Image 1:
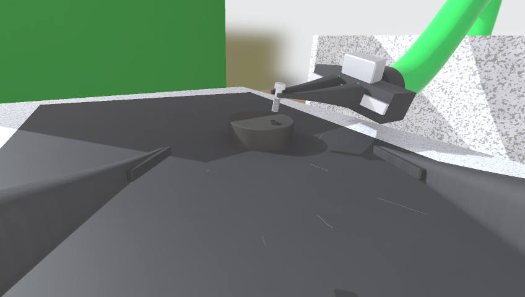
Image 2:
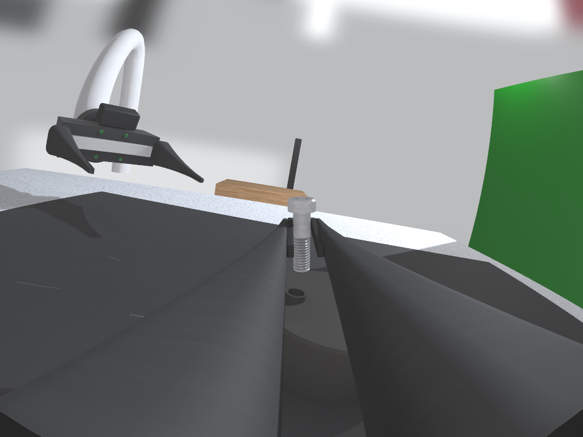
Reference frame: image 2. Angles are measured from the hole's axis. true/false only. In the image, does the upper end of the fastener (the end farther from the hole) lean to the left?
true
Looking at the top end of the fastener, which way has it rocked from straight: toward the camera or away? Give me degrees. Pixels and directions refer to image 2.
Toward the camera, 3°
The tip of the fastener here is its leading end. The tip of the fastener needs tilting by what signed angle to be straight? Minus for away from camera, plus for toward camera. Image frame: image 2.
+3°
